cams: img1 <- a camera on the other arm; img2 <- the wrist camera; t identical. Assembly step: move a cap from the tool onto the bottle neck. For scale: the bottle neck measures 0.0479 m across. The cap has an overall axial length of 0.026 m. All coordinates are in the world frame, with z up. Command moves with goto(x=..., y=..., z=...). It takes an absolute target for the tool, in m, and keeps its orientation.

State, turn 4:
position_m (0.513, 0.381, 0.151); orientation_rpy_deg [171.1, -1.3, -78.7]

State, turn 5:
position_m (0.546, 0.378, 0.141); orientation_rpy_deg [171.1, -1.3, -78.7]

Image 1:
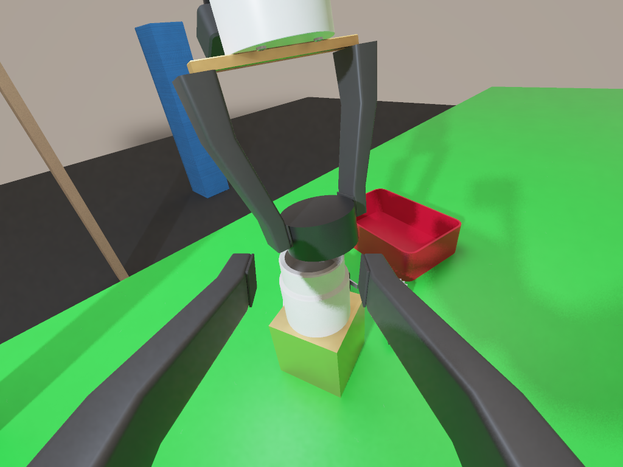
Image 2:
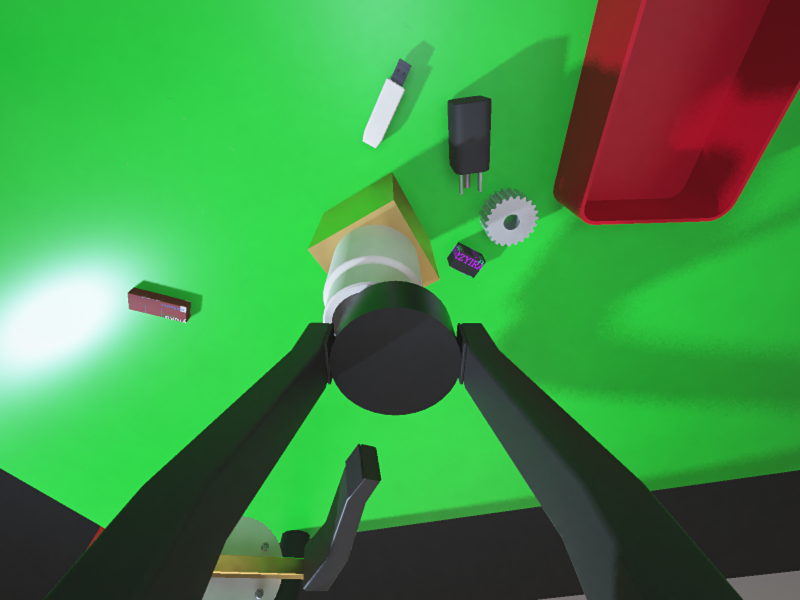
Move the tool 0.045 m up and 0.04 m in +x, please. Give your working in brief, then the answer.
Now at (0.546, 0.378, 0.141)
Move by (0.040, 0.000, 0.045)
x: 0.546 + 0.040 = 0.586
y: 0.378 + 0.000 = 0.378
z: 0.141 + 0.045 = 0.186
=> goto(x=0.586, y=0.378, z=0.186)

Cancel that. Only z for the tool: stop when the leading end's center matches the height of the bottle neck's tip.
goto(x=0.546, y=0.378, z=0.135)

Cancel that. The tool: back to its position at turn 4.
goto(x=0.513, y=0.381, z=0.151)
